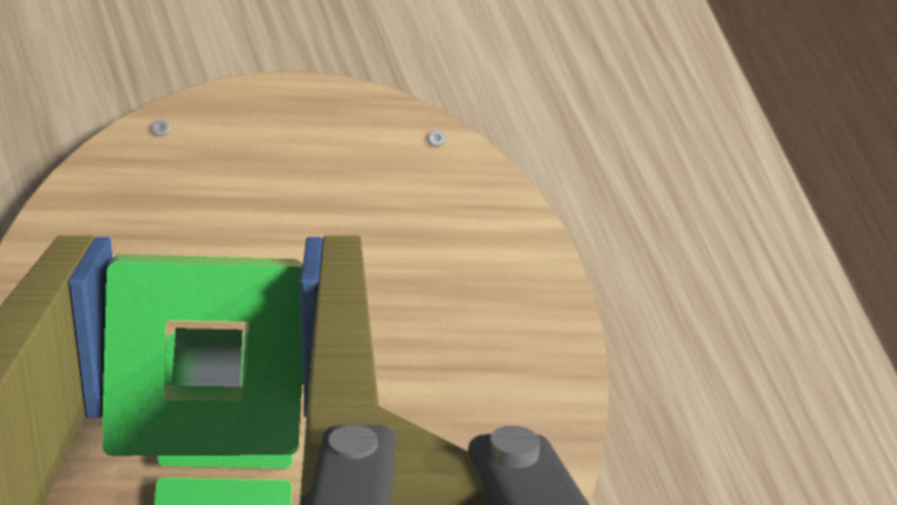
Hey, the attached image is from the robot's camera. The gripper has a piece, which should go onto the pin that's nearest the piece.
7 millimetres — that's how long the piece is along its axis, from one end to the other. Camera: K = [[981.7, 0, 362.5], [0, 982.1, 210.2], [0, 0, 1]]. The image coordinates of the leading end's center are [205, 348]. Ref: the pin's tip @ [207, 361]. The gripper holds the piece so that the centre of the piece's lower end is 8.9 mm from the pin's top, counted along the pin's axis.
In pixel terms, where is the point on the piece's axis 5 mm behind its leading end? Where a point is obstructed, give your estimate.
[205, 357]
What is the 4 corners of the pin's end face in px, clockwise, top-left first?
[175, 327], [242, 329], [239, 397], [170, 395]
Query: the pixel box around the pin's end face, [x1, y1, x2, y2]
[170, 327, 242, 397]
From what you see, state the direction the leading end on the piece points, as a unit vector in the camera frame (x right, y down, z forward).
[-0.17, -0.12, 0.98]
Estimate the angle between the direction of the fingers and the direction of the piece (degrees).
18°
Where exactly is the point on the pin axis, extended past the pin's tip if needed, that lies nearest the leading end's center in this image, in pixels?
[202, 353]
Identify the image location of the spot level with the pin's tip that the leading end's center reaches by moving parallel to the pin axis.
[210, 357]
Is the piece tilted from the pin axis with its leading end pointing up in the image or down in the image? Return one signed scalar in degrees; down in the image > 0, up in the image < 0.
-23
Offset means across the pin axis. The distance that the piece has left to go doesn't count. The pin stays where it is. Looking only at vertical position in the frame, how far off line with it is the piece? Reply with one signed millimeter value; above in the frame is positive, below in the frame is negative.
+0.8 mm
